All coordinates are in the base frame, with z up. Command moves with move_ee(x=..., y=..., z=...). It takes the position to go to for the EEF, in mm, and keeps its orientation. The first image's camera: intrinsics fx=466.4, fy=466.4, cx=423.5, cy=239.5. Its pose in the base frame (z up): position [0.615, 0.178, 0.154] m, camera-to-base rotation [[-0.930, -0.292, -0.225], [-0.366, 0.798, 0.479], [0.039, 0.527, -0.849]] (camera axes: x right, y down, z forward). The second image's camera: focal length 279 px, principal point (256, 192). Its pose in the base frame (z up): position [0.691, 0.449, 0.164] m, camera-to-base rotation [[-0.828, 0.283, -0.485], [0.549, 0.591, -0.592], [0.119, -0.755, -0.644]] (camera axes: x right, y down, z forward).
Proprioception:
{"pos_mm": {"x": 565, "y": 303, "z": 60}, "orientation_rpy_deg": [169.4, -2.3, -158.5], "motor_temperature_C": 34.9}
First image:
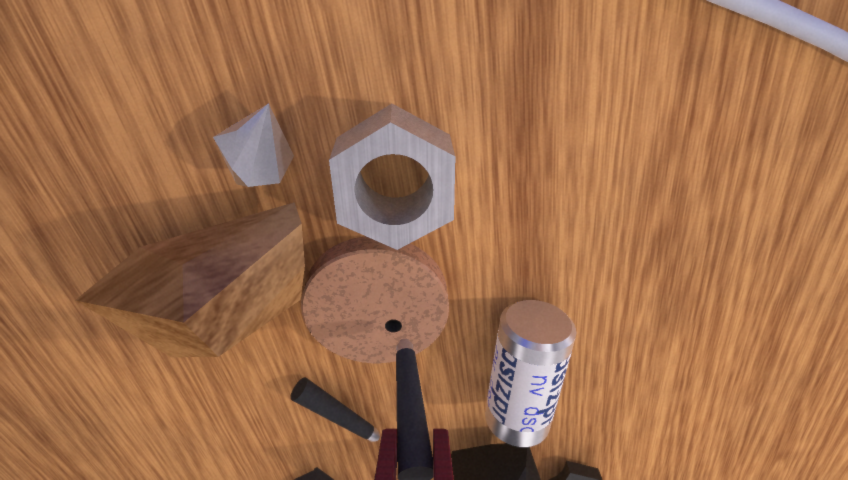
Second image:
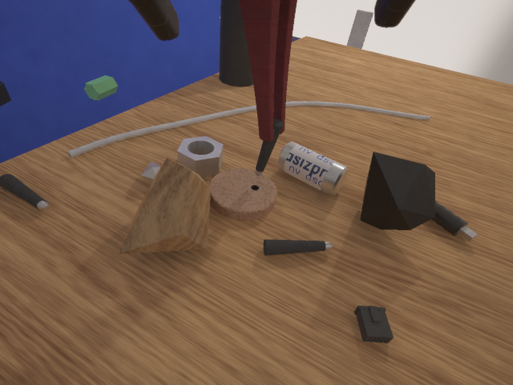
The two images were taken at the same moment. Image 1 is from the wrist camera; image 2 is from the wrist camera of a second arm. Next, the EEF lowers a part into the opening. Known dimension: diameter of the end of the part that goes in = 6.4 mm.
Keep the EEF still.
move_ee(x=565, y=303, z=60)

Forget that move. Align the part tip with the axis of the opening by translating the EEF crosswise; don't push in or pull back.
move_ee(x=569, y=306, z=60)
